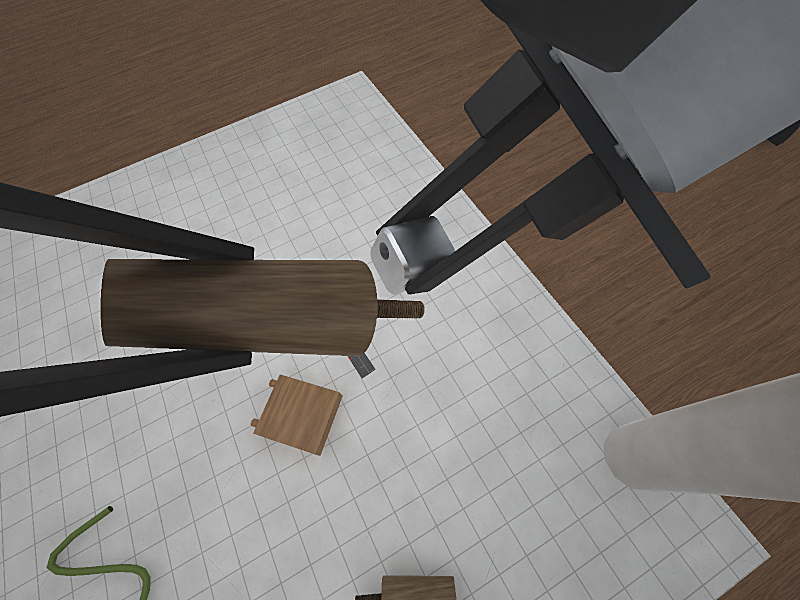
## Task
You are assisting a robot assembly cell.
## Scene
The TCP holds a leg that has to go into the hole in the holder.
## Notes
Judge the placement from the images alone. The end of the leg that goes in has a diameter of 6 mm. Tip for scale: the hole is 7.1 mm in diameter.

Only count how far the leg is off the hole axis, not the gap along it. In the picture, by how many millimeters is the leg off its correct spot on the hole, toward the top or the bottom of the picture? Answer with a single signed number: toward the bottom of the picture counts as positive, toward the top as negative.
+24.1 mm
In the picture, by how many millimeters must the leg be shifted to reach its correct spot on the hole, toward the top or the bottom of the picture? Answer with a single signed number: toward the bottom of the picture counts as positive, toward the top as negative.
-24.1 mm
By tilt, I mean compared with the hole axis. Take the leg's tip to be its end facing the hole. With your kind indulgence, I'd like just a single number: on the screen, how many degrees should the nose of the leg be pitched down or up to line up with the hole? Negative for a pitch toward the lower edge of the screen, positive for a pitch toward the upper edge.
+19°
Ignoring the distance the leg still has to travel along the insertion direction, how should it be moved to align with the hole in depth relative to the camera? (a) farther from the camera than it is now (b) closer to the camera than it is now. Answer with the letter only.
a
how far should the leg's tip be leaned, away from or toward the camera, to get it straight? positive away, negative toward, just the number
-3°
